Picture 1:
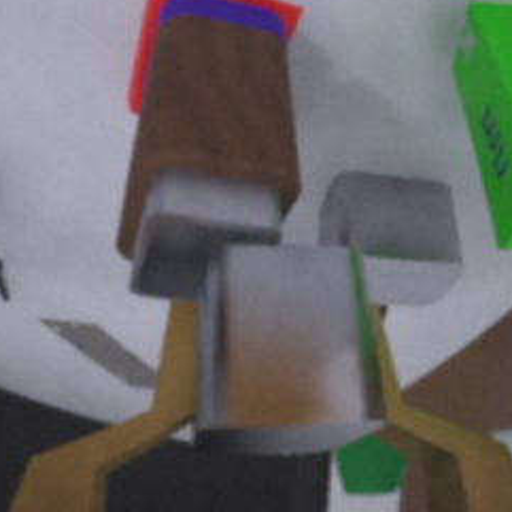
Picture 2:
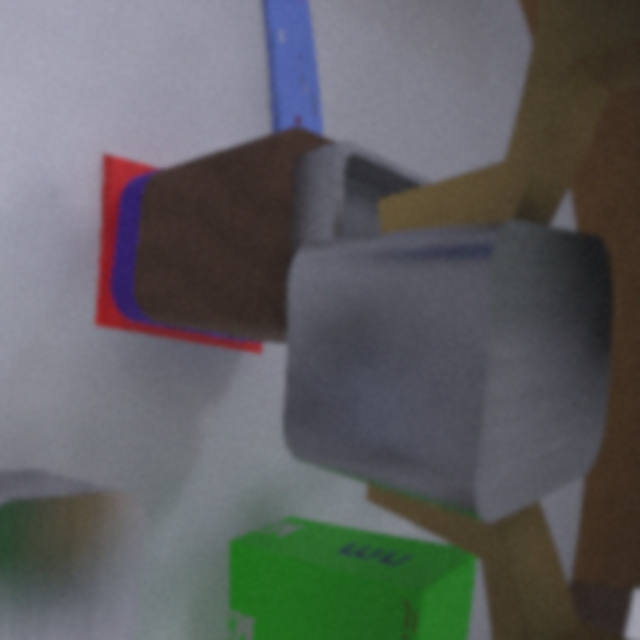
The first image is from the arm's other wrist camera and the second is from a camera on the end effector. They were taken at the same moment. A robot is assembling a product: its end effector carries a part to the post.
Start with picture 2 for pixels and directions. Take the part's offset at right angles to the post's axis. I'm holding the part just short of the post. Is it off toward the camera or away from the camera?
It's off toward the camera.
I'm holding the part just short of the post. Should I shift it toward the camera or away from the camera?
I should shift it away from the camera.
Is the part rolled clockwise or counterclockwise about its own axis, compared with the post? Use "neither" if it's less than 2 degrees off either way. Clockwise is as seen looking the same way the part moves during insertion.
Counterclockwise
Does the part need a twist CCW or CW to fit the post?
It needs a 9° twist CW.
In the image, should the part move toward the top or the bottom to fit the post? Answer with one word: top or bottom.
top
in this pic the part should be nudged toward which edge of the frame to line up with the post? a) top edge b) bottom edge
a
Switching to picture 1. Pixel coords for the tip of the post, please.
(197, 267)
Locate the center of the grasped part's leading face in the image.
(271, 292)
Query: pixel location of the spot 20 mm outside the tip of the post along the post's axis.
(193, 369)
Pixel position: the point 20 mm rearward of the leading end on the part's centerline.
(275, 388)
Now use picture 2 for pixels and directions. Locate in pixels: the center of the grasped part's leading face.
(379, 347)
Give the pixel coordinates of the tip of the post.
(403, 242)
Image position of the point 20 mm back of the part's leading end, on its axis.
(491, 358)
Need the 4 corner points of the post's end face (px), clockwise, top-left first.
(334, 134), (457, 194), (451, 335), (328, 301)
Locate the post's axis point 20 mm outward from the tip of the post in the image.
(511, 232)
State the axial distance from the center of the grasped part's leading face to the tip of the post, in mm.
0.9 mm
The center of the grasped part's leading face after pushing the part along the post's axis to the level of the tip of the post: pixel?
(375, 347)
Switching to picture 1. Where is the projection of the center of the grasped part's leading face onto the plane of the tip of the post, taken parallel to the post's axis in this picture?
(271, 288)
